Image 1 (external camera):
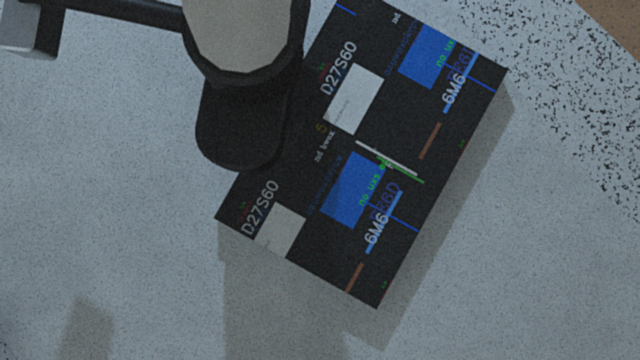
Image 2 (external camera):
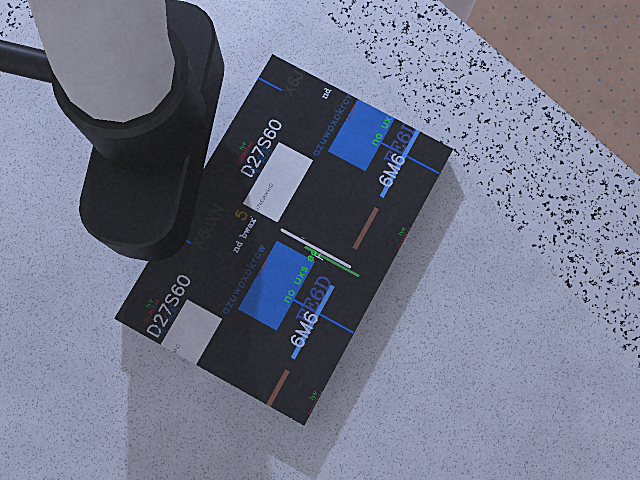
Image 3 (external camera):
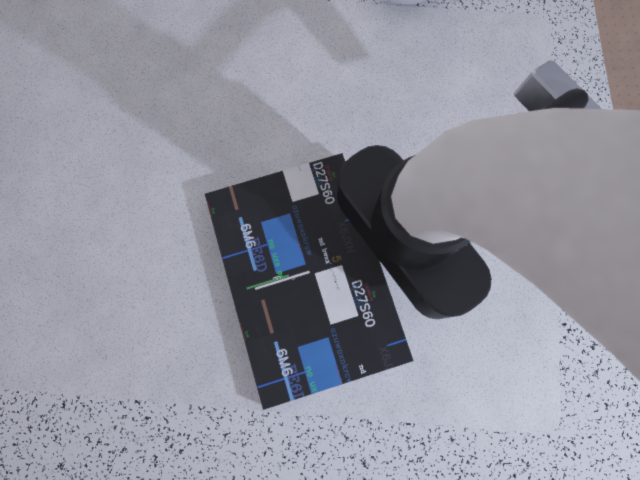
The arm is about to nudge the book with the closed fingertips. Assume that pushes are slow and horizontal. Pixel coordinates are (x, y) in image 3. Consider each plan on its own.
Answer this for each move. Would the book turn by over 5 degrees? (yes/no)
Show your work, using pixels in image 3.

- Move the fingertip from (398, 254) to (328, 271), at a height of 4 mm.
Center of mass: (305, 275)
The line of the push goes through the center of mass.
That leaves almost no lever to turn it.
Answer: no

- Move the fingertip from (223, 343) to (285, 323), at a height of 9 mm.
Center of mass: (305, 275)
Looking along the push, its line passes 36 mm right of the center of mass.
Pushing on the right turns it counterclockwise.
Answer: yes

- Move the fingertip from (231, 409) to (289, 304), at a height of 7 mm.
Center of mass: (305, 275)
The line of the push goes through the center of mass.
The fingertip meets that side 44° from head-on, so it slides along it, and the force ends up right of the center of mass.
That turns it counterclockwise.
Answer: yes
